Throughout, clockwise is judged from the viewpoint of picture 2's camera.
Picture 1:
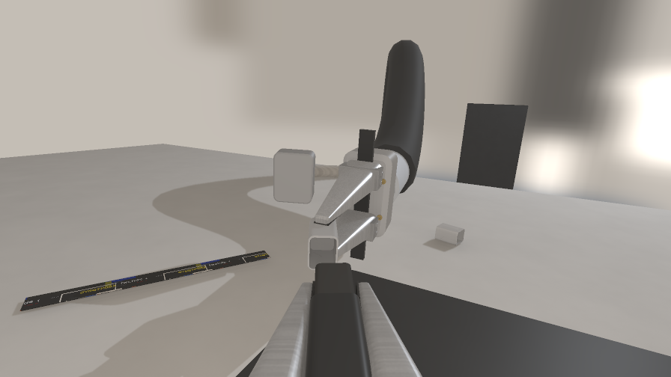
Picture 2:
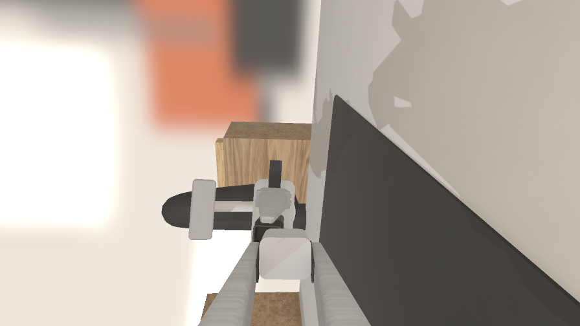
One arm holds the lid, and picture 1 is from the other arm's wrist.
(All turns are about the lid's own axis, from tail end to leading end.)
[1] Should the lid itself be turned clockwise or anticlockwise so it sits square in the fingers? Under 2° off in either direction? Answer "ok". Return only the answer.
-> ok
